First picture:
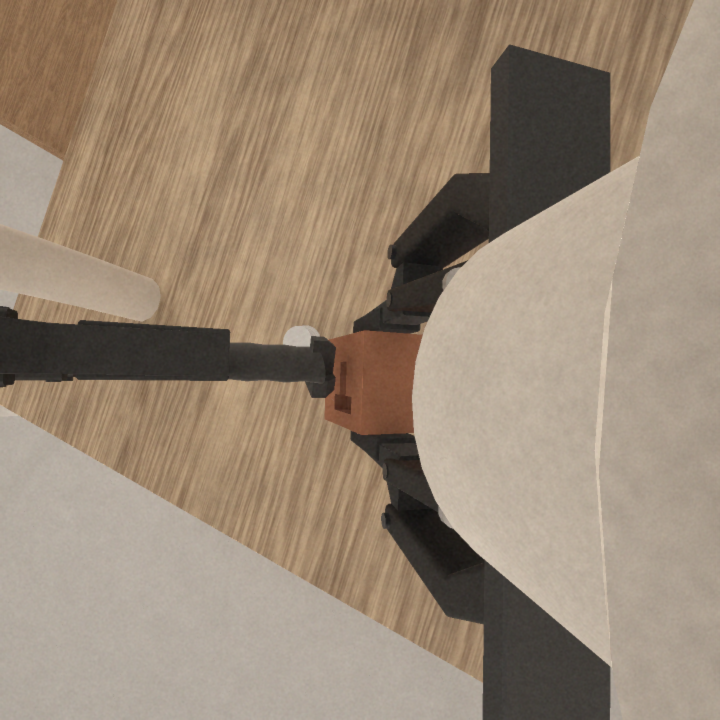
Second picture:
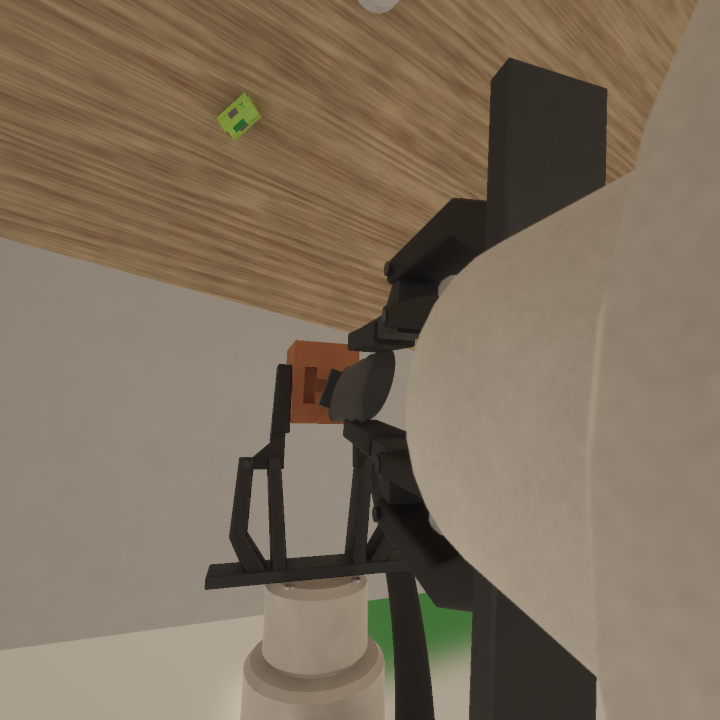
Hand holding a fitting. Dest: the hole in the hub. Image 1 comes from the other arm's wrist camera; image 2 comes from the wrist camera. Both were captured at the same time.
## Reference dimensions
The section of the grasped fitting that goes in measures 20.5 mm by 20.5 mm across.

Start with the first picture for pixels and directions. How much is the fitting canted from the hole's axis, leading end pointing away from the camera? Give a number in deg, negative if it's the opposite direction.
-4
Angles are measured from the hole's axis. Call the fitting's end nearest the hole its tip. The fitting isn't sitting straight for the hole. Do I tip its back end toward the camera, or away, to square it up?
Toward
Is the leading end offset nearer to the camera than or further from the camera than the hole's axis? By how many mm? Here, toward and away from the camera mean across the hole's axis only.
4 mm nearer
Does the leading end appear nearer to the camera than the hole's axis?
Yes
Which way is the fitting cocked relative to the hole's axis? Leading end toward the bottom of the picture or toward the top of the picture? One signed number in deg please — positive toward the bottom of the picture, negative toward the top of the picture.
1
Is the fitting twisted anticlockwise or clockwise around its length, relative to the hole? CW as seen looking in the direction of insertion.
Clockwise
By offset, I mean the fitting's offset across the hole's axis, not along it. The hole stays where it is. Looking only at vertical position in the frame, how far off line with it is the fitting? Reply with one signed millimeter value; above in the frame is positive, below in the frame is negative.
+9 mm
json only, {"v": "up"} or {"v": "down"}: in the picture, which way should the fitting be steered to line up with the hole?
{"v": "down"}
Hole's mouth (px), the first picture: [342, 386]
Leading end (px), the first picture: [332, 364]
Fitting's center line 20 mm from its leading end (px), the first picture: [281, 362]
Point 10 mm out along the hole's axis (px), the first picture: [319, 386]
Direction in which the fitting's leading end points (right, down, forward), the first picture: [0.95, 0.05, 0.30]
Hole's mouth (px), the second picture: [322, 385]
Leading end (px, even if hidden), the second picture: [339, 394]
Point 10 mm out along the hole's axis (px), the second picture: [325, 385]
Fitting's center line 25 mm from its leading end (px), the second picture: [351, 390]
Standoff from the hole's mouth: 6 mm
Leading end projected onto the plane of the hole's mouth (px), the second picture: [337, 394]
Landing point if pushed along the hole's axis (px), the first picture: [347, 365]
